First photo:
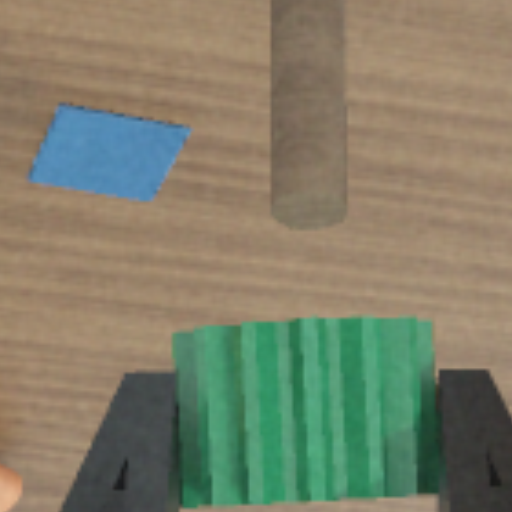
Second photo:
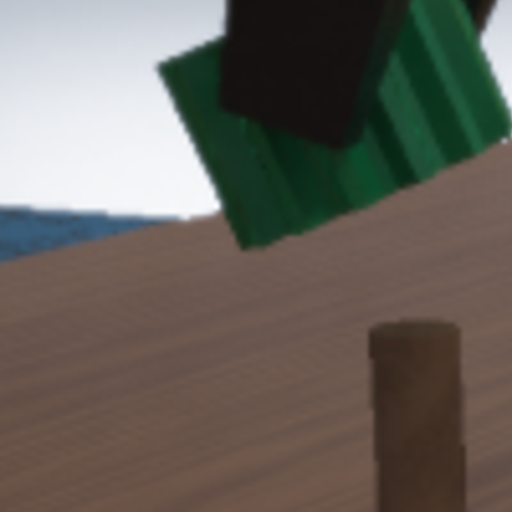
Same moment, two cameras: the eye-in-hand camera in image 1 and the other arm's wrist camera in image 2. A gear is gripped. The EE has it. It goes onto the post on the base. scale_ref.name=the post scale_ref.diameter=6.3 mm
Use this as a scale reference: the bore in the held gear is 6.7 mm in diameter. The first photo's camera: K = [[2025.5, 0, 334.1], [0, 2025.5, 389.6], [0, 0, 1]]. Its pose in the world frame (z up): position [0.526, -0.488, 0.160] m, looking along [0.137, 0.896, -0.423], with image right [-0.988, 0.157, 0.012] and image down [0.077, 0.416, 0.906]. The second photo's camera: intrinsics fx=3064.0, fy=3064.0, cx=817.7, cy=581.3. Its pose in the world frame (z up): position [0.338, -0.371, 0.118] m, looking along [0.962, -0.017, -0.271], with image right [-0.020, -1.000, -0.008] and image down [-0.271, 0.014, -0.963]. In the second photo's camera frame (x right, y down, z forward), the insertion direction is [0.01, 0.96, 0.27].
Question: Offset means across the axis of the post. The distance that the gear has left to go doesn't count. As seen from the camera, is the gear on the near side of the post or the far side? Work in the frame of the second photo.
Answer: far

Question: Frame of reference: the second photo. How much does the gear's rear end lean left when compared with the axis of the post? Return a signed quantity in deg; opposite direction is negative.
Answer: 22

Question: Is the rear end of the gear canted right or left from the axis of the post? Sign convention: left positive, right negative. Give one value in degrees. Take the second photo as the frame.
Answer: 22

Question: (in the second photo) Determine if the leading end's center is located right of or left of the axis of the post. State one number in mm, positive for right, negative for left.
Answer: -2

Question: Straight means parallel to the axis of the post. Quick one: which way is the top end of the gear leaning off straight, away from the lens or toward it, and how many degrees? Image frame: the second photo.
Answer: Away from the lens, 4°

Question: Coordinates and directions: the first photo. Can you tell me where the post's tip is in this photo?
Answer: (309, 210)

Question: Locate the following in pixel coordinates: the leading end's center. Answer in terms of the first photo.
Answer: (301, 329)

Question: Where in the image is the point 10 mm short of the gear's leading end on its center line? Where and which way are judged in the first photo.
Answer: (308, 453)

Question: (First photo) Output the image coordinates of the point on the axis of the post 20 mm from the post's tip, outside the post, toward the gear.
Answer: (311, 436)

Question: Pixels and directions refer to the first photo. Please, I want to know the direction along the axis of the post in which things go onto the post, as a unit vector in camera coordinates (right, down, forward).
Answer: [-0.01, -0.91, 0.42]

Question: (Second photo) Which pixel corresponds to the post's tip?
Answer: (414, 328)

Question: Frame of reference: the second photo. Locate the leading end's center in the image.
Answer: (380, 189)

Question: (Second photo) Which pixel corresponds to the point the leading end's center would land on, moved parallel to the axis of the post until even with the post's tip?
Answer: (387, 326)

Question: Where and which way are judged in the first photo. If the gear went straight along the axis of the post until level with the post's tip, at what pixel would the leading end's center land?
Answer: (300, 224)
